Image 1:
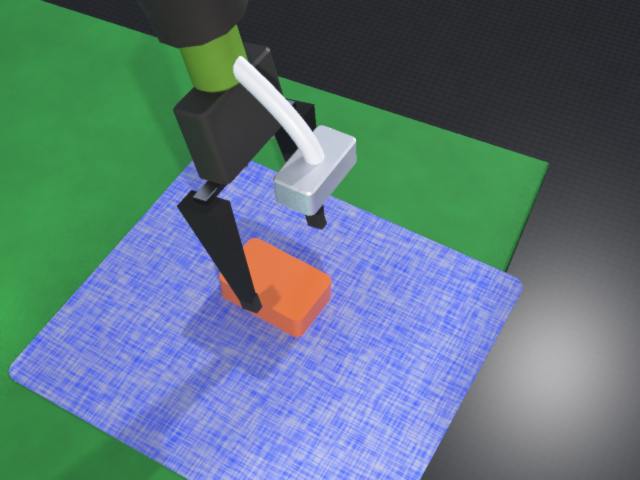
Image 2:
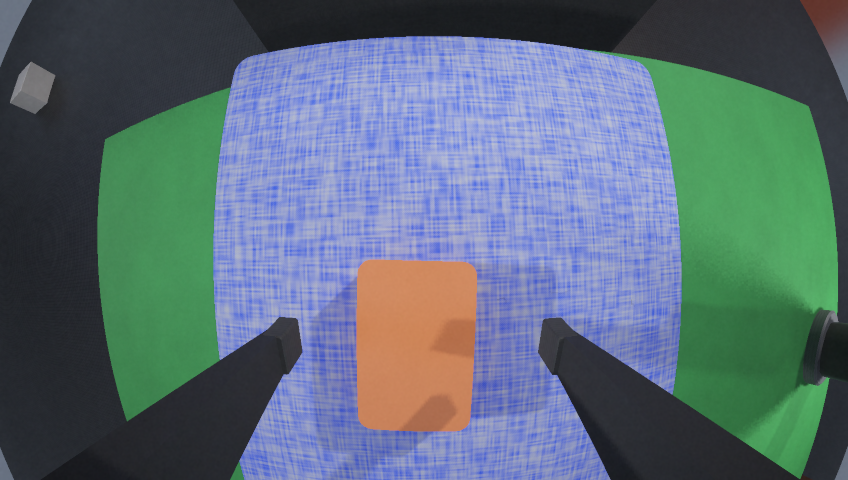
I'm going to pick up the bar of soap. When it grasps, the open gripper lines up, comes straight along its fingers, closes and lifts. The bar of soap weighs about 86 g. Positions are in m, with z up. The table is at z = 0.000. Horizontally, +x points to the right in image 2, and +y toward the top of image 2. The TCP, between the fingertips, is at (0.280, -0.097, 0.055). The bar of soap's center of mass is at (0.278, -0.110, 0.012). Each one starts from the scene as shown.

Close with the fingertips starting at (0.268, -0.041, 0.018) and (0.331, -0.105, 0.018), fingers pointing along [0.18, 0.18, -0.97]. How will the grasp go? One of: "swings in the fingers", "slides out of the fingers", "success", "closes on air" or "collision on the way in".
slides out of the fingers

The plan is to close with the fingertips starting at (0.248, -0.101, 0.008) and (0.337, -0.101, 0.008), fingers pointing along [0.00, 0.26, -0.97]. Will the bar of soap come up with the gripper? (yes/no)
yes

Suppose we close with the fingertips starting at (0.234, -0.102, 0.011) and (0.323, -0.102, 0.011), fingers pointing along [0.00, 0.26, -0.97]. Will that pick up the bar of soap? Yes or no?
Yes
